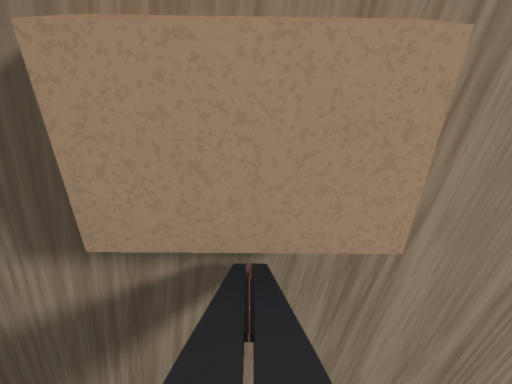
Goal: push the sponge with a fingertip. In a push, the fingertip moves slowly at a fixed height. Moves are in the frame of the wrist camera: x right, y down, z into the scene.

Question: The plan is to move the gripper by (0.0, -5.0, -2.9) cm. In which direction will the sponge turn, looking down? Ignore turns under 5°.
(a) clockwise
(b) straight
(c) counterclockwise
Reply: b
